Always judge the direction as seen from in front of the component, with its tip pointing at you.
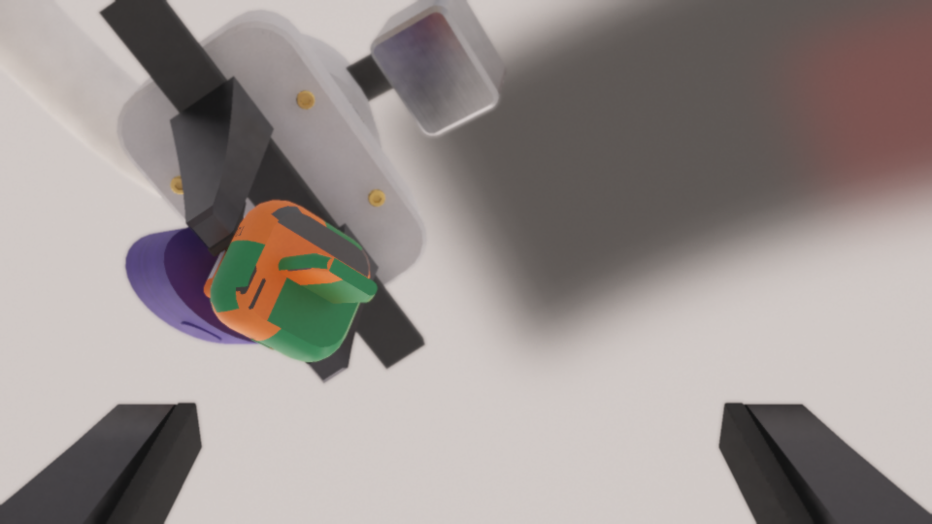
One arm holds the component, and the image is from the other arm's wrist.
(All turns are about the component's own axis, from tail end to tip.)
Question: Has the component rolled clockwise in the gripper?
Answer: no
